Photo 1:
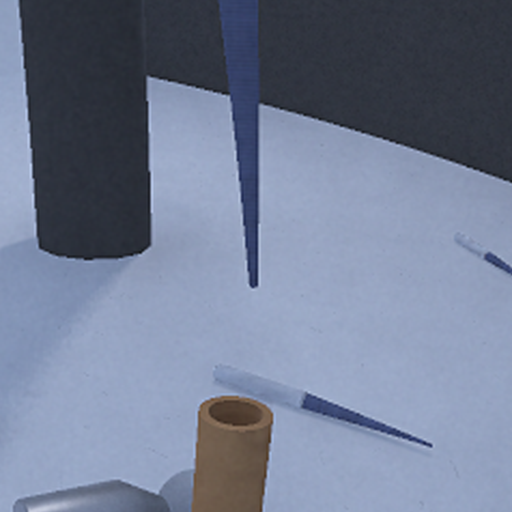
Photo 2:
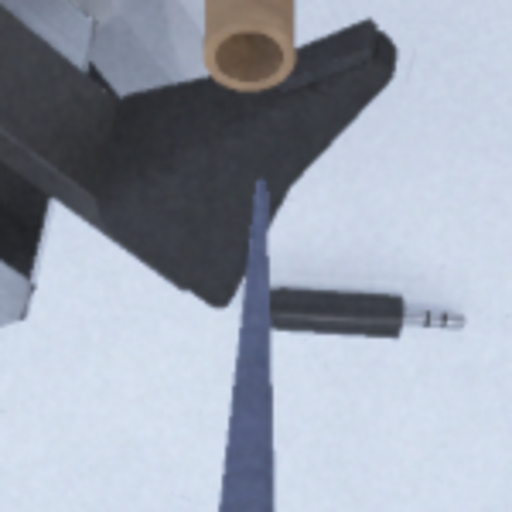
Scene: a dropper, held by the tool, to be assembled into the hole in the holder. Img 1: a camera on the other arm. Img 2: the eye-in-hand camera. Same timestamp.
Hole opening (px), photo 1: [236, 412]
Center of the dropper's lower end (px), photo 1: [253, 286]
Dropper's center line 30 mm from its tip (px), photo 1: [241, 46]
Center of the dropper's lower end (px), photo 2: [261, 183]
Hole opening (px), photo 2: [249, 57]
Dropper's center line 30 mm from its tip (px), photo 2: [251, 410]
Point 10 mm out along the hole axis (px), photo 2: [247, 128]
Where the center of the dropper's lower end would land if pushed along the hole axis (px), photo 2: [263, 57]
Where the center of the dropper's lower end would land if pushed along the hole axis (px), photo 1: [242, 408]
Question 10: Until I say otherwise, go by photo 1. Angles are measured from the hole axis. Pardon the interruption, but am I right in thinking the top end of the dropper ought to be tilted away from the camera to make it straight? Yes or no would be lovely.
No
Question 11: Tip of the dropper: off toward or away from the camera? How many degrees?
Toward, 2°
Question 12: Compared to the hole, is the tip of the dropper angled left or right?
Right.
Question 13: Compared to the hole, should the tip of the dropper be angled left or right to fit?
Left.
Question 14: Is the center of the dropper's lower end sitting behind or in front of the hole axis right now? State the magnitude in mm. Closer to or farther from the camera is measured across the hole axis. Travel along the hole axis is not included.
Behind, 1 mm
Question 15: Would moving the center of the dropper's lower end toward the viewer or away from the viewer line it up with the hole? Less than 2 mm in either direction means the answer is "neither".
neither
